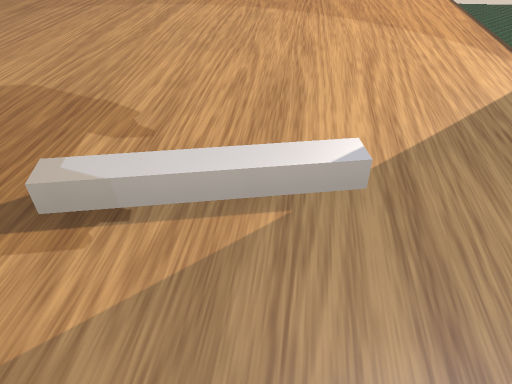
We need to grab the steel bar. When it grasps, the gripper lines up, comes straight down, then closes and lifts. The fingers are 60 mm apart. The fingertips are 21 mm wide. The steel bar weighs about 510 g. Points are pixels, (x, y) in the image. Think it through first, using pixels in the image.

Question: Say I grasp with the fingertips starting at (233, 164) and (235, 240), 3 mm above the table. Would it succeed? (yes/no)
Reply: Way in: clear.
The fingers overlap it by 15 mm from their tips.
Width at the pads: 22 mm
Once gripped, the pads press on it head-on.
Weight: about 510 g
Center of mass: (206, 173), 14 mm horizontally from the middle of where it's gripped
The pads can hold that.
Answer: yes
